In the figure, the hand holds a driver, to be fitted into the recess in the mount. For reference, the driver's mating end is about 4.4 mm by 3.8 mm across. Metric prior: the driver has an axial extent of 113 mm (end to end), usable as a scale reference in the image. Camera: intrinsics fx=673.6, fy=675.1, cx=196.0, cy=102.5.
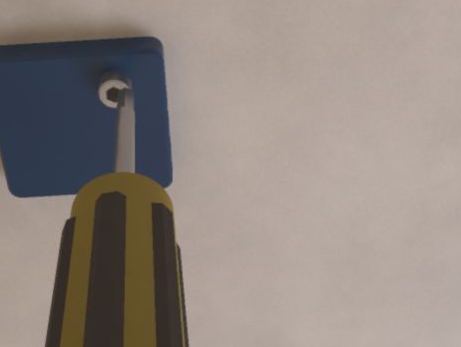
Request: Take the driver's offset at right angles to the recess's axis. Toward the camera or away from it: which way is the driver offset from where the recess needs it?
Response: Toward
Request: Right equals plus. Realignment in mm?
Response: -2.8 mm
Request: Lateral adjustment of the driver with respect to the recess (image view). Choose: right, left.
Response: Left
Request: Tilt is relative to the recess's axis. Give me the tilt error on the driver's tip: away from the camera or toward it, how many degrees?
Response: Away from the camera, 3°
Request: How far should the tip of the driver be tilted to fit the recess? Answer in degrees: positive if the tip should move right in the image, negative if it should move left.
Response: +2°
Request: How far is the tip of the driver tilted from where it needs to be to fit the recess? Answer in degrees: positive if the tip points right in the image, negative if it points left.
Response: -2°
